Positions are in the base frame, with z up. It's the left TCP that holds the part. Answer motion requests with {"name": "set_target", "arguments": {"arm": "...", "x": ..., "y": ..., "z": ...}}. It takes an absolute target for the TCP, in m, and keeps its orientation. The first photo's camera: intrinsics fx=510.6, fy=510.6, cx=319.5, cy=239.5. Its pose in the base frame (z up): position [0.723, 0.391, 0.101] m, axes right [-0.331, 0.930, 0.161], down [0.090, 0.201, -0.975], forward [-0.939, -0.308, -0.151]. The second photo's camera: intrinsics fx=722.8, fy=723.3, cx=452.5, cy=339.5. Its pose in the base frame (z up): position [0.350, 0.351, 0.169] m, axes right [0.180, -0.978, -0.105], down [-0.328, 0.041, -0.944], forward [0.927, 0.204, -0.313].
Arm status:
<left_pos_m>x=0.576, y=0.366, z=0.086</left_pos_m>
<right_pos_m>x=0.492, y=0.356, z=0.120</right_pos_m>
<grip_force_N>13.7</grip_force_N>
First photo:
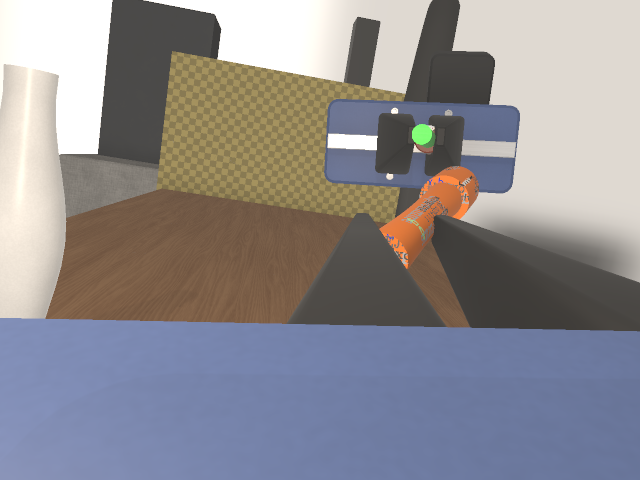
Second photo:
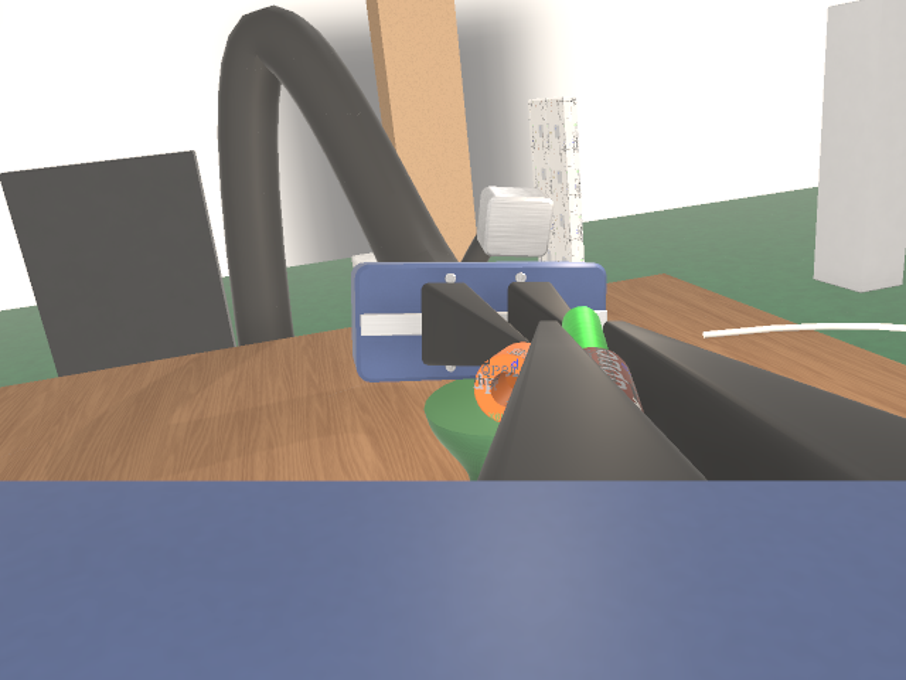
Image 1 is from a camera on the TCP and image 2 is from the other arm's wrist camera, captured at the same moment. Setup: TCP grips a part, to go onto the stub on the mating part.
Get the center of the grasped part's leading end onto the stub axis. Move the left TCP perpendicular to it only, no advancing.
{"name": "set_target", "arguments": {"arm": "left", "x": 0.578, "y": 0.348, "z": 0.105}}
